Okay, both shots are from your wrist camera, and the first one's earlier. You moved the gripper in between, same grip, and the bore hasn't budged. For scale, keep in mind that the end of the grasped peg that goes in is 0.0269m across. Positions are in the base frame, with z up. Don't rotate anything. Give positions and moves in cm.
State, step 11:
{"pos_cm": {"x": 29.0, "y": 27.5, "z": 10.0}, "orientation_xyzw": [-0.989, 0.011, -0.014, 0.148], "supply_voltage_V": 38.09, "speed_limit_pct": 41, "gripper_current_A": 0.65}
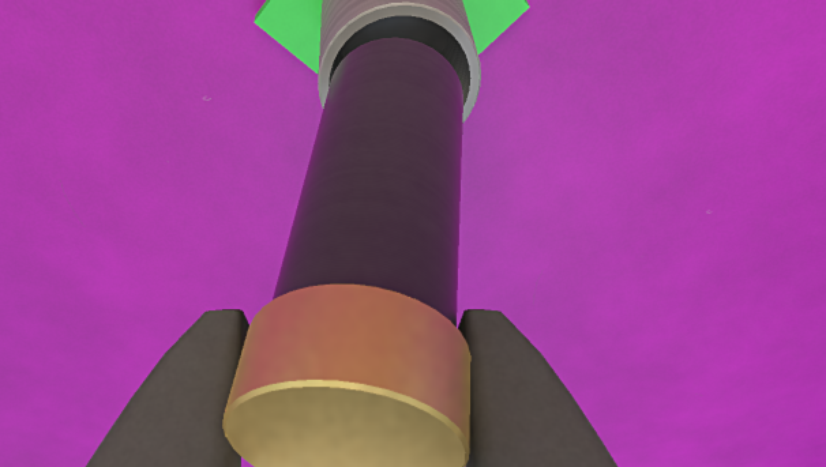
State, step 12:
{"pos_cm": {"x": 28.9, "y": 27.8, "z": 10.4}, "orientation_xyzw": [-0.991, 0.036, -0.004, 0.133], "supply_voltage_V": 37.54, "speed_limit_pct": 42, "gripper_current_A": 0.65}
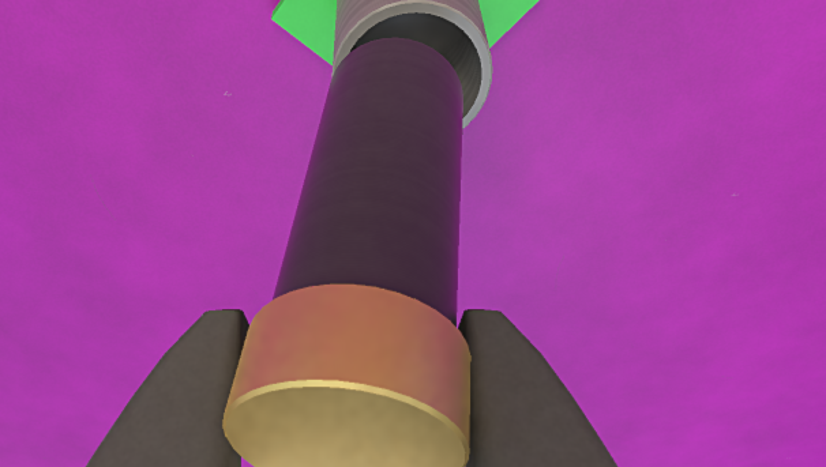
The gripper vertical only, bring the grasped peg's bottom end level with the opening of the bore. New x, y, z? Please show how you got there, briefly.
Now at {"x": 28.9, "y": 27.8, "z": 10.4}
Move by {"x": 0.0, "y": 0.0, "z": -1.1}
x: 28.9 + 0.0 = 28.9
y: 27.8 + 0.0 = 27.8
z: 10.4 - 1.1 = 9.3
=> {"x": 28.9, "y": 27.8, "z": 9.3}
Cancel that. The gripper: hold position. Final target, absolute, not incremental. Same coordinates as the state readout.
{"x": 28.9, "y": 27.8, "z": 10.4}
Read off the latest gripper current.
0.65 A
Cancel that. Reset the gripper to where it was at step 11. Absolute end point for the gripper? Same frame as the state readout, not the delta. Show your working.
Now at {"x": 28.9, "y": 27.8, "z": 10.4}
Move by {"x": 0.1, "y": -0.3, "z": -0.4}
x: 28.9 + 0.1 = 29.0
y: 27.8 - 0.3 = 27.5
z: 10.4 - 0.4 = 10.0
=> {"x": 29.0, "y": 27.5, "z": 10.0}
